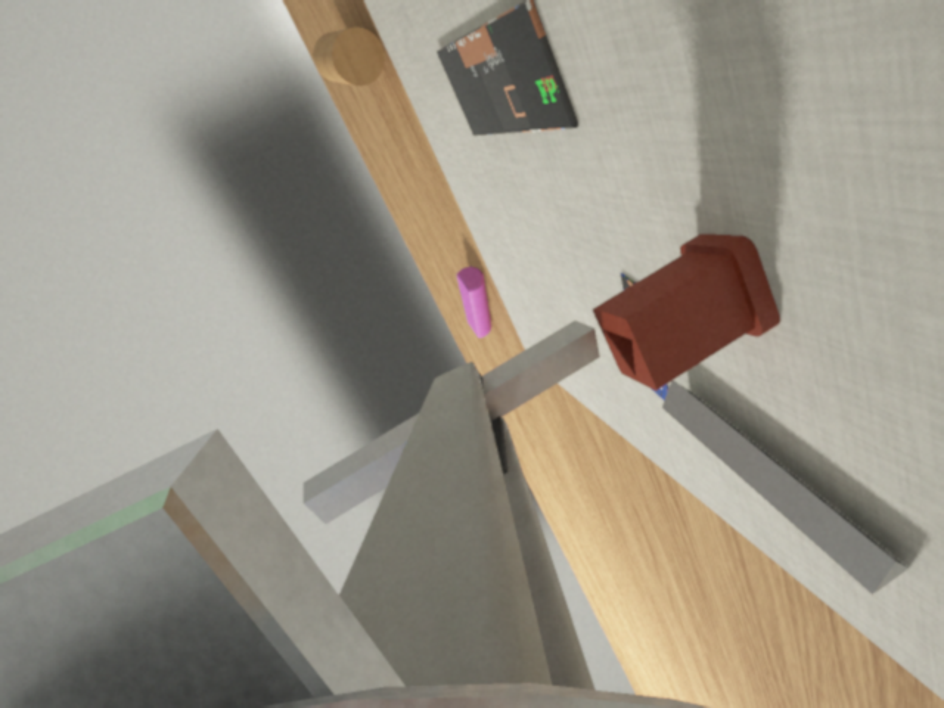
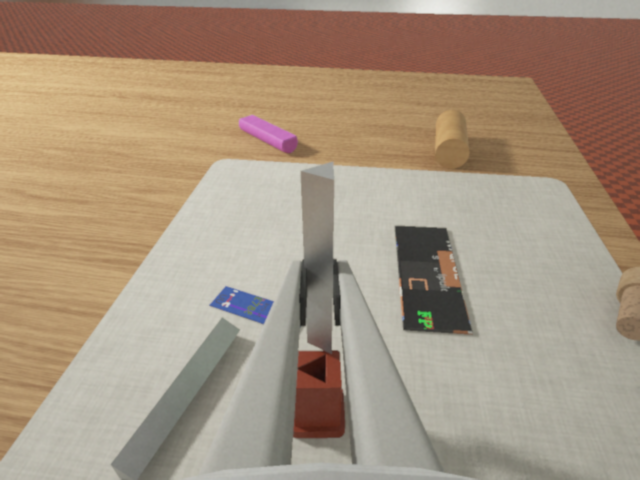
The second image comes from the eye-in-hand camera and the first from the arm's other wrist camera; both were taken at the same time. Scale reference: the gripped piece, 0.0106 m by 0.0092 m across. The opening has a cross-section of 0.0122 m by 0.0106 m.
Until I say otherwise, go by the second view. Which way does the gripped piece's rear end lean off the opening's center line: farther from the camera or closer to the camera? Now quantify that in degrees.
Farther, 0.7 degrees
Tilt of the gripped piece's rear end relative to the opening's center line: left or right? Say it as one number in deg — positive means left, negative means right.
0.0
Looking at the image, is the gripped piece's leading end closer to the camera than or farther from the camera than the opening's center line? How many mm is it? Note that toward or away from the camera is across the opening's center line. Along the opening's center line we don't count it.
Farther, 9.7 mm
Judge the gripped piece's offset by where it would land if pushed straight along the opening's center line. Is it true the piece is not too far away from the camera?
No
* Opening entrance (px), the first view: (623, 348)
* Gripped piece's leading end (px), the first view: (589, 335)
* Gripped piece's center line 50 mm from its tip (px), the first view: (400, 449)
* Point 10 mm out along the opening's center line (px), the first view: (584, 372)
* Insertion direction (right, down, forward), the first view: [0.85, -0.51, 0.13]
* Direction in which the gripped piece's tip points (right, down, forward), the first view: [0.85, -0.51, 0.12]
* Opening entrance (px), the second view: (316, 368)
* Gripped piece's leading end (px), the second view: (323, 342)
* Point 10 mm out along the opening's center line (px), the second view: (315, 350)
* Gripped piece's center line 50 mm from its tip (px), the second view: (322, 236)
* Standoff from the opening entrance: 2.2 mm
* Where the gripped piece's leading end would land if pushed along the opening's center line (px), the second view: (323, 346)
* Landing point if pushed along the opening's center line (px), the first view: (597, 330)
